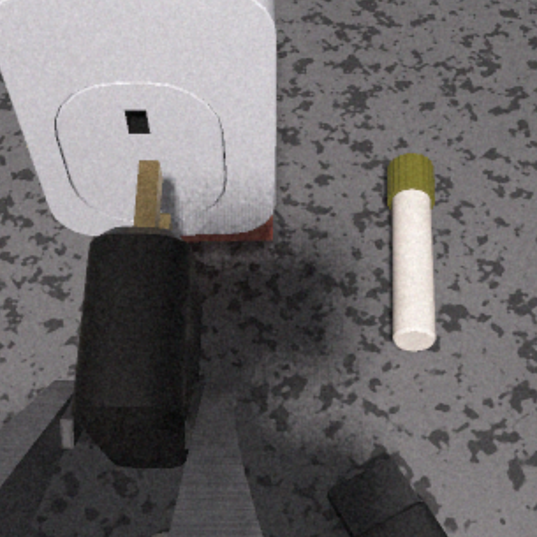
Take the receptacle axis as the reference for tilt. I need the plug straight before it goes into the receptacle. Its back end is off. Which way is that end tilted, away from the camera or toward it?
Away from the camera.
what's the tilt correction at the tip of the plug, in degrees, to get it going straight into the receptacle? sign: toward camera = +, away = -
-12°
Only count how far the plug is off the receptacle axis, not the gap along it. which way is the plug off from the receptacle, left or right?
right
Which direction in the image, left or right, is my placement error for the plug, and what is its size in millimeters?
Right, 3.2 mm
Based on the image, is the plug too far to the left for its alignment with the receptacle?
No
